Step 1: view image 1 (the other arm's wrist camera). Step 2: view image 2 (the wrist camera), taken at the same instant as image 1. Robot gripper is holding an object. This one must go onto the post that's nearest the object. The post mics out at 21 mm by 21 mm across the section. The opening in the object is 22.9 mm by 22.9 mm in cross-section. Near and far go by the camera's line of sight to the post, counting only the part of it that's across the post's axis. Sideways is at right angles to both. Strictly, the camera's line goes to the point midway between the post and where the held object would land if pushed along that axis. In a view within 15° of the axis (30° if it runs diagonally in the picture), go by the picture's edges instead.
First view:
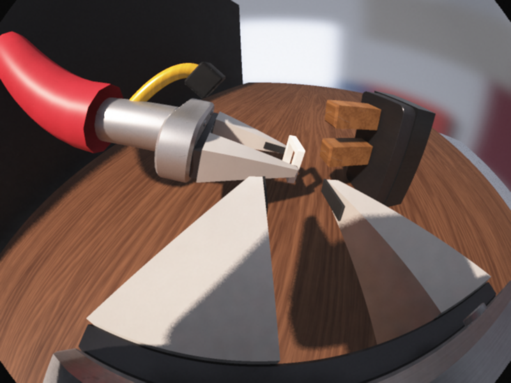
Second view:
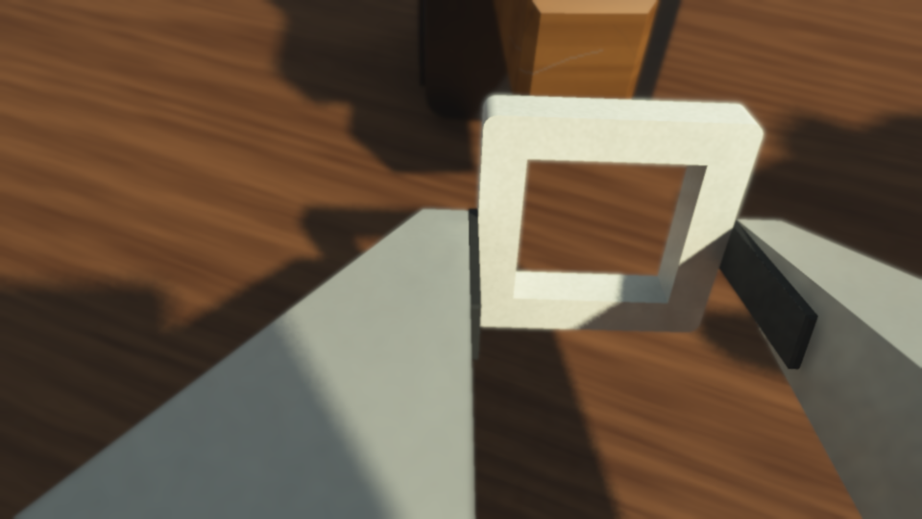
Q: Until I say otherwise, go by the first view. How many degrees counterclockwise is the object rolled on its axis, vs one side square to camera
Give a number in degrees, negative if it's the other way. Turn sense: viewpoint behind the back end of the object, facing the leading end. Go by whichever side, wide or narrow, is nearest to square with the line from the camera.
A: -25
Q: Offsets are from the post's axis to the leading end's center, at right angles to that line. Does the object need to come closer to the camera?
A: Yes.
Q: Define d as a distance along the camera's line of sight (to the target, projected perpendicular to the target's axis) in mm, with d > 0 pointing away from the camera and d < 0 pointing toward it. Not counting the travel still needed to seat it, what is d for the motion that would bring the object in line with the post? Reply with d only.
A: -5.6
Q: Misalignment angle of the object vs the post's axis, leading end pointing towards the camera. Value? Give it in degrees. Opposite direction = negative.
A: -2
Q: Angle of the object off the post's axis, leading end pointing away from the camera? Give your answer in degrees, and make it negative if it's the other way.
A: 2
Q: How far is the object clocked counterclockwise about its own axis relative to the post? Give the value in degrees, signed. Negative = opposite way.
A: 0
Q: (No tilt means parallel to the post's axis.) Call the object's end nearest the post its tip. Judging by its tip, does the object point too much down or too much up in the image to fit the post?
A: down
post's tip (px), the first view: (324, 152)
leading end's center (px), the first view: (295, 159)
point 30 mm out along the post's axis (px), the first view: (295, 154)
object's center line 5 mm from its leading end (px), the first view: (290, 158)
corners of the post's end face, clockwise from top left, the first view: (321, 140), (329, 148), (326, 164), (319, 156)
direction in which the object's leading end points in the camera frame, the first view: [0.98, 0.10, 0.15]
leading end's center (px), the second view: (595, 211)
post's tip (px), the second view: (585, 61)
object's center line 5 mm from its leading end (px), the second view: (601, 230)
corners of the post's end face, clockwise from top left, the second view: (541, 13), (647, 13), (623, 104), (528, 104)
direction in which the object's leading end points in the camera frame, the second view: [0.01, -0.60, 0.80]
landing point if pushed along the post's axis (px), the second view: (562, 95)
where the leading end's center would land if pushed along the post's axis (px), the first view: (322, 157)
